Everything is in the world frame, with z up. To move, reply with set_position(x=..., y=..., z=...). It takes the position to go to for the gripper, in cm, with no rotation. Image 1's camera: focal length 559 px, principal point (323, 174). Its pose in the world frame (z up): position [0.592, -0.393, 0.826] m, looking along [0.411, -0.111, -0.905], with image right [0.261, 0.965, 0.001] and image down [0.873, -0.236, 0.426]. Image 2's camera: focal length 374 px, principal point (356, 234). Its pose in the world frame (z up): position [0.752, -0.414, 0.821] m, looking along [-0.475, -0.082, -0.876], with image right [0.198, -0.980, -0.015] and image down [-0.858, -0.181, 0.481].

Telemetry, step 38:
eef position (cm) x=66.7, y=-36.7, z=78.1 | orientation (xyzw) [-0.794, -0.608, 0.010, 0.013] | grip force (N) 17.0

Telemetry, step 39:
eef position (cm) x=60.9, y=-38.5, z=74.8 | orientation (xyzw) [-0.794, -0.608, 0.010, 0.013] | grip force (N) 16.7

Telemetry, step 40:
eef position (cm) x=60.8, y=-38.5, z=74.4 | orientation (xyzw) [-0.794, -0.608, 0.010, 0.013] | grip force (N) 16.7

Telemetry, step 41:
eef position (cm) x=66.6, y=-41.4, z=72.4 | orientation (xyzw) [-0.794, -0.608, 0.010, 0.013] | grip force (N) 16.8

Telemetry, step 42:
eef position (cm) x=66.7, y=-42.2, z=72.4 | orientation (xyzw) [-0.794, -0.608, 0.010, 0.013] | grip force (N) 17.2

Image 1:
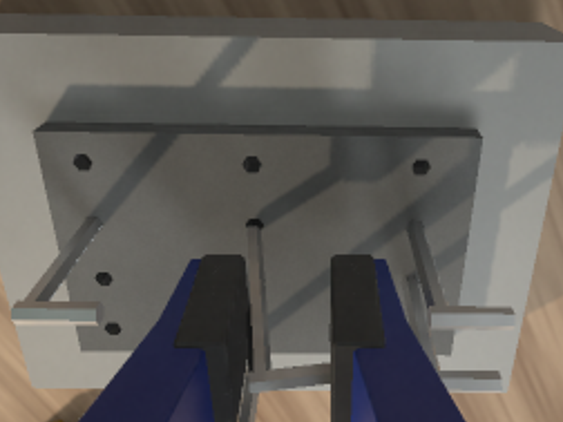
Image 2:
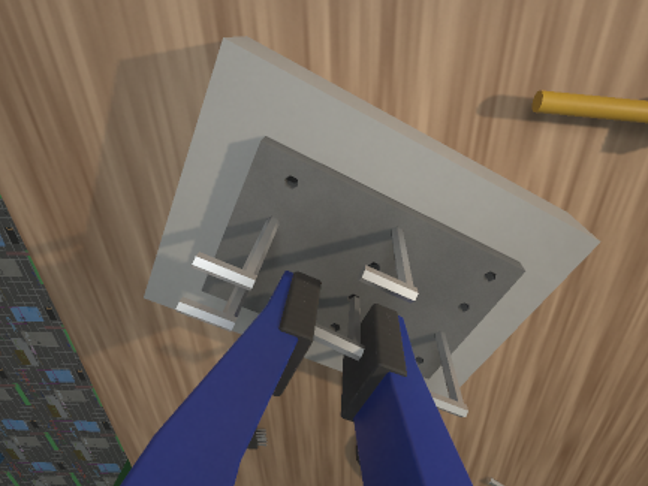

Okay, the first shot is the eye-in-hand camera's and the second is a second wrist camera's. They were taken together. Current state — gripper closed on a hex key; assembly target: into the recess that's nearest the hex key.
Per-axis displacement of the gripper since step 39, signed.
x=5.8, y=-3.7, z=-2.4
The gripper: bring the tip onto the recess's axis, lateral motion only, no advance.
set_position(x=66.7, y=-42.1, z=72.4)
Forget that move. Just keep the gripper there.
set_position(x=66.7, y=-42.2, z=72.4)
